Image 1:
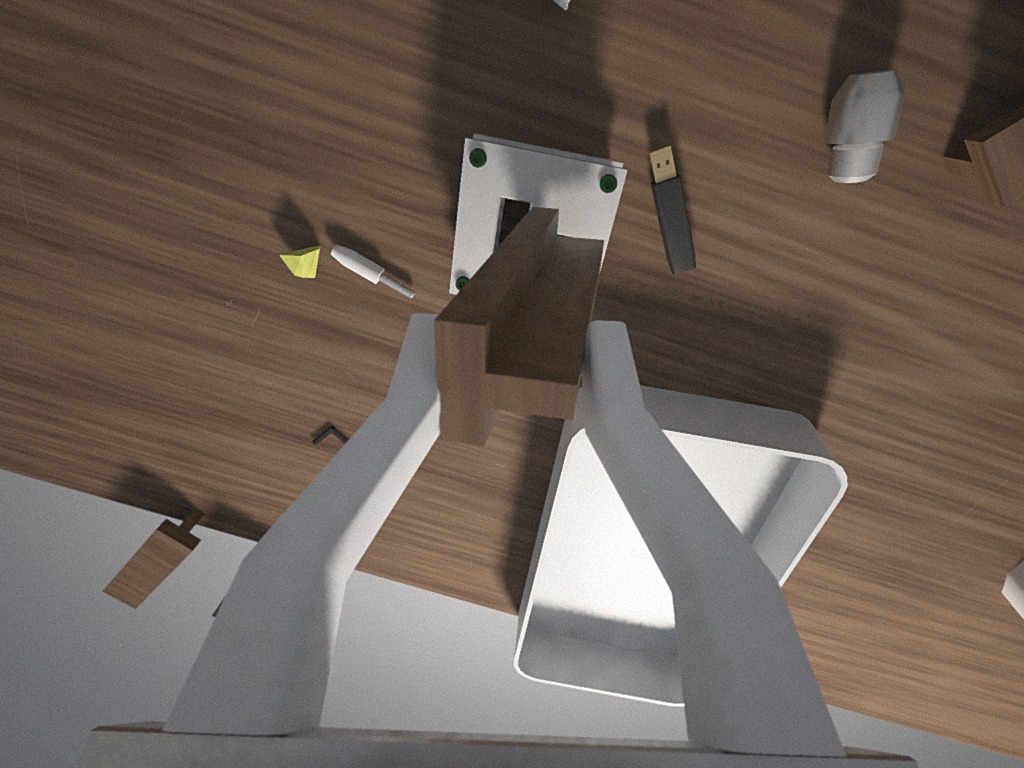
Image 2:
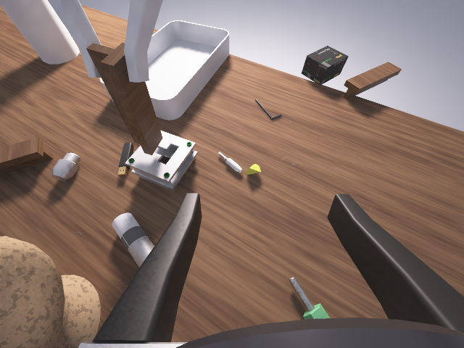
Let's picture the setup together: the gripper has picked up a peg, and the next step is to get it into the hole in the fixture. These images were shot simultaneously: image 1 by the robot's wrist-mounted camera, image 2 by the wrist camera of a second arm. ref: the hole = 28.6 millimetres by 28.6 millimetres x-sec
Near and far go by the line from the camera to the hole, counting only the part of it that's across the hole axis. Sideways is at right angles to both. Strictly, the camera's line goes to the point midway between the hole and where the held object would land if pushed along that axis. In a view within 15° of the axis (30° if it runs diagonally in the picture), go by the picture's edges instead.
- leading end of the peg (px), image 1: [566, 247]
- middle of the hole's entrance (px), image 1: [530, 242]
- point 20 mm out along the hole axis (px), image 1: [526, 257]
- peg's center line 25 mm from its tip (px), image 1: [558, 267]
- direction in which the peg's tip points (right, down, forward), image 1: [0.20, -0.50, 0.84]
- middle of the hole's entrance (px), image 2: [162, 151]
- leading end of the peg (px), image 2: [146, 143]
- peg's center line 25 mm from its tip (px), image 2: [140, 128]
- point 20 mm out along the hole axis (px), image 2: [156, 140]
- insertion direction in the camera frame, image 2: [0.00, 0.53, 0.85]
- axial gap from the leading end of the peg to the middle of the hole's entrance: 12.7 mm
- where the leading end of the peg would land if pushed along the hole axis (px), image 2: [150, 150]
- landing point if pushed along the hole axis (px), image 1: [567, 237]

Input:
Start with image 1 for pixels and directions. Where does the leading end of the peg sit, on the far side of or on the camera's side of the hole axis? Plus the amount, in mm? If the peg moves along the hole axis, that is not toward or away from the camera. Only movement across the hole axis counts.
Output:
3.6 mm to the camera's side

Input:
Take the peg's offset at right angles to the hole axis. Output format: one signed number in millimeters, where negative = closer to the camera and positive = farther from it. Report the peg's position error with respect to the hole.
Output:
-3.6

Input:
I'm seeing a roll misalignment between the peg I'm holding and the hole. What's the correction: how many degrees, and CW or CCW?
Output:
8° CW

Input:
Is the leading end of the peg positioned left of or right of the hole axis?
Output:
right

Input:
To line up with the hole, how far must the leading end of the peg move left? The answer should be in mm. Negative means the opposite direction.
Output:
+13.7

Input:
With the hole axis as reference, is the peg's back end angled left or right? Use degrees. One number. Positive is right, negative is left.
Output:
-6

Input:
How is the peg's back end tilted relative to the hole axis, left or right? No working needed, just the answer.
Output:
left

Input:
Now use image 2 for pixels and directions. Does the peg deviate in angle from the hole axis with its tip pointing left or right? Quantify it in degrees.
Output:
3 degrees left

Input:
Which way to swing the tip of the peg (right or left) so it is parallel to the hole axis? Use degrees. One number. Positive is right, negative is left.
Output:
+3
